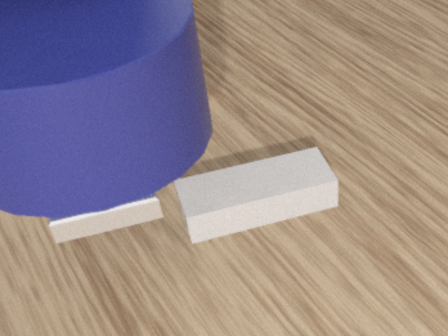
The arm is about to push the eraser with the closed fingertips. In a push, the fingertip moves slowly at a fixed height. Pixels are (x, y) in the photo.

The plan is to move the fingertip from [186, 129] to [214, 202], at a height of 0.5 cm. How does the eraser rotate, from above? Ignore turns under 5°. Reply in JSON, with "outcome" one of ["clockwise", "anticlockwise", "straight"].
{"outcome": "anticlockwise"}
